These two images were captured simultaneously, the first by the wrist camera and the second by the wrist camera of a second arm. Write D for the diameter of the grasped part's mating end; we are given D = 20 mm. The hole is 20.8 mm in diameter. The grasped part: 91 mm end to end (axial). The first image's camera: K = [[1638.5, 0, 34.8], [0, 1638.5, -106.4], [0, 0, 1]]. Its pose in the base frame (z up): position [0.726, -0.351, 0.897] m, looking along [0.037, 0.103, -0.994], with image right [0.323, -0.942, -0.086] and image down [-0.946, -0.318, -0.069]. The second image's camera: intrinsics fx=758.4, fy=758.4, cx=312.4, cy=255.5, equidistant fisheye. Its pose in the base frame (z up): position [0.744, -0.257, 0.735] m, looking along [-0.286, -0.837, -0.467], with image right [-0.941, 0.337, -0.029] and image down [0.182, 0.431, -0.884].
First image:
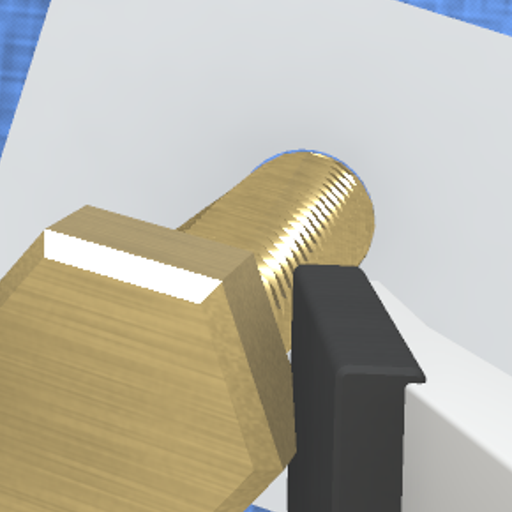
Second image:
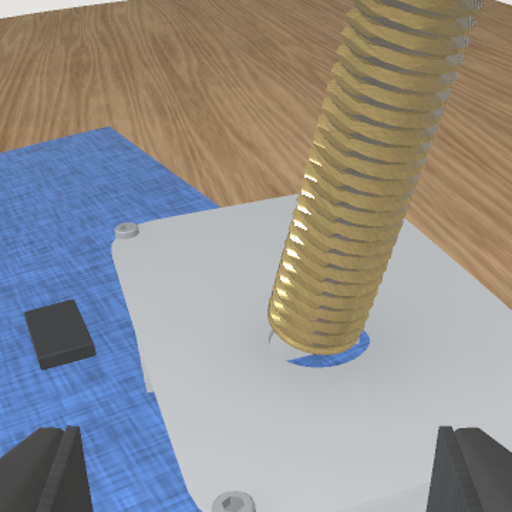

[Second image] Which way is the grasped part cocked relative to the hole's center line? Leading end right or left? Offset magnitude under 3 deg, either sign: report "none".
Left

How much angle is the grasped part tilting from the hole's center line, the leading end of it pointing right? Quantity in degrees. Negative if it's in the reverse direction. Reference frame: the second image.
-15

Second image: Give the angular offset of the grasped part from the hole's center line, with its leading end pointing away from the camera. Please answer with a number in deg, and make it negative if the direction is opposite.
11

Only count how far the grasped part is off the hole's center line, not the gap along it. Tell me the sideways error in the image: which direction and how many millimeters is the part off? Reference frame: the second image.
Left, 1 mm

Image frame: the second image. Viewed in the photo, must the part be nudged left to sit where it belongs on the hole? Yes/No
No
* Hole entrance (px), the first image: [304, 220]
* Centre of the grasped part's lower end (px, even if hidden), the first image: [309, 216]
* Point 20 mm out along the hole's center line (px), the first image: [315, 238]
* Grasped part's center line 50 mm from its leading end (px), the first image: [214, 305]
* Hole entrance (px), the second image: [319, 337]
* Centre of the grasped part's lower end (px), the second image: [313, 322]
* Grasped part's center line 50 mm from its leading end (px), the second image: [384, 103]
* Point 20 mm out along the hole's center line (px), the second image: [317, 250]
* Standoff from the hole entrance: 0.004 m
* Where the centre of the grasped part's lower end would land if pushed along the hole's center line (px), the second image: [314, 338]
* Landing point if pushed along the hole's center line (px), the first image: [307, 213]
